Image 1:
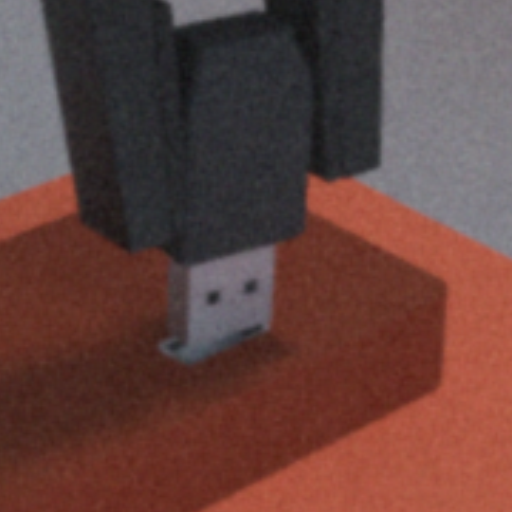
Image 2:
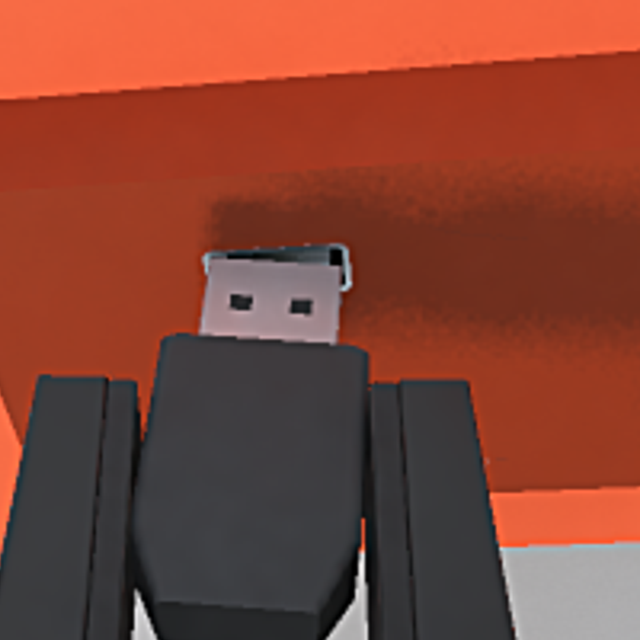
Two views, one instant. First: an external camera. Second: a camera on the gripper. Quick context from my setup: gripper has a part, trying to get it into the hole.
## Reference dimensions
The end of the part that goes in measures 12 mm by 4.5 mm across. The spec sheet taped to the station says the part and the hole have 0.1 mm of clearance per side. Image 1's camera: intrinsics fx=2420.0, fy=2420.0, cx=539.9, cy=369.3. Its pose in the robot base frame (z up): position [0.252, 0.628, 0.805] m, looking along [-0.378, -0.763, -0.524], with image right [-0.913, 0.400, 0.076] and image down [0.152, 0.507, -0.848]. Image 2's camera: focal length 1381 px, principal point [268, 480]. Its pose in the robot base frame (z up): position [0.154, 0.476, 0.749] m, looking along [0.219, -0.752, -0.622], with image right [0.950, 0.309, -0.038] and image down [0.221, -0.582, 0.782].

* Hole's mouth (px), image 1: [214, 336]
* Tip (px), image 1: [219, 327]
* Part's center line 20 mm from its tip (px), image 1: [225, 173]
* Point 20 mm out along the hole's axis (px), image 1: [215, 187]
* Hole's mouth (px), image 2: [277, 271]
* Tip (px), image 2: [275, 278]
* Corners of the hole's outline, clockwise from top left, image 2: [208, 256], [342, 247], [346, 286], [215, 293]
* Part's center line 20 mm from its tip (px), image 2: [256, 447]
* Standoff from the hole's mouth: 1.7 mm
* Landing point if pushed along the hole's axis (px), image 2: [276, 265]
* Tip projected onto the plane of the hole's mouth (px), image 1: [219, 339]

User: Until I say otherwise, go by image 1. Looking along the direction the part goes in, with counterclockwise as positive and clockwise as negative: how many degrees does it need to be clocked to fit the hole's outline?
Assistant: 8°

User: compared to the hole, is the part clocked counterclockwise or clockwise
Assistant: clockwise

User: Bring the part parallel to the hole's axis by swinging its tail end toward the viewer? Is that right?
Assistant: Yes

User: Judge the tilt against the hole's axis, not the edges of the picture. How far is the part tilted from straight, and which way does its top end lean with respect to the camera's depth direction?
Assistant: 2 degrees, top end away from the camera

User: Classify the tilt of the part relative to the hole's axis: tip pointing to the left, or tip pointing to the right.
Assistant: Left

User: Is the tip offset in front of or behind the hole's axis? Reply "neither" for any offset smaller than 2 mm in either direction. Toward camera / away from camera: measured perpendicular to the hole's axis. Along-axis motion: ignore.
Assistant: neither
